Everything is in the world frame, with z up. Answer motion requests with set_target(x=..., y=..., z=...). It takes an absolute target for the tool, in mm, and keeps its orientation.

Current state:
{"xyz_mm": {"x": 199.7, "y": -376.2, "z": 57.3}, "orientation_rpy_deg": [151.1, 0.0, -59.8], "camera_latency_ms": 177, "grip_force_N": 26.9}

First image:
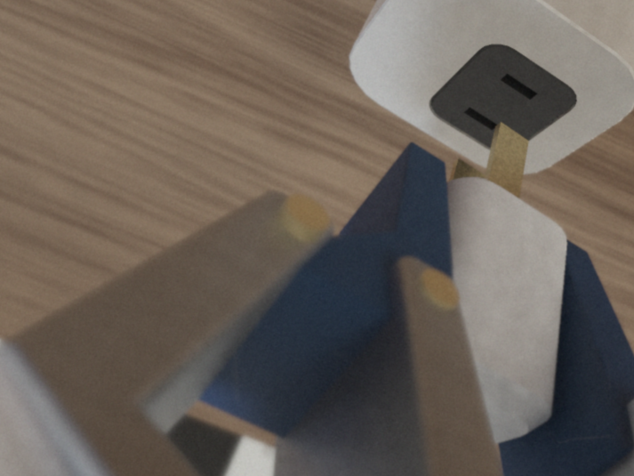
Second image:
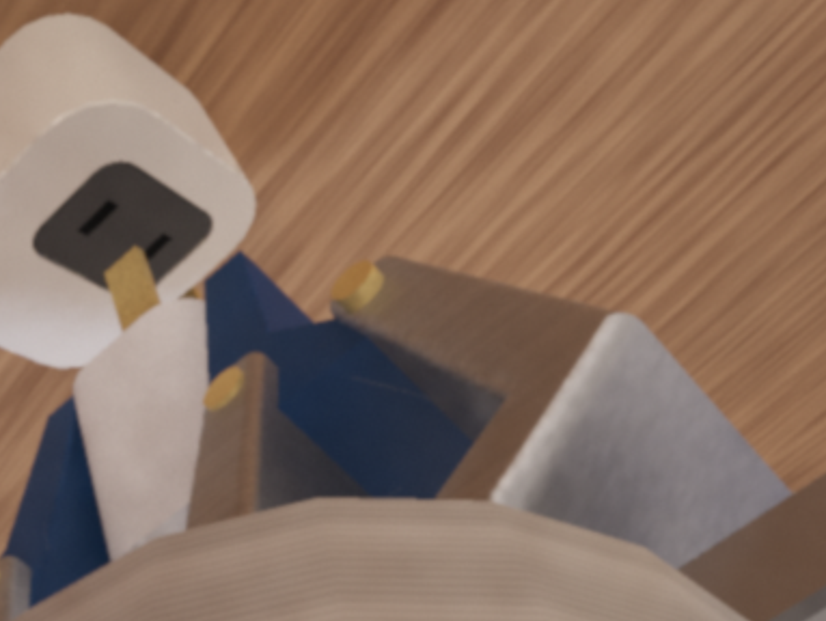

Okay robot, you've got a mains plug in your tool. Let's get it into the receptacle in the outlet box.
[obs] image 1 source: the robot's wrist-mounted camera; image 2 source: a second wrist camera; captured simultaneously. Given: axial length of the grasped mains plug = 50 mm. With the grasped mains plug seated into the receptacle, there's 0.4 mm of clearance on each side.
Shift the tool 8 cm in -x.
set_target(x=119.7, y=-376.2, z=57.3)
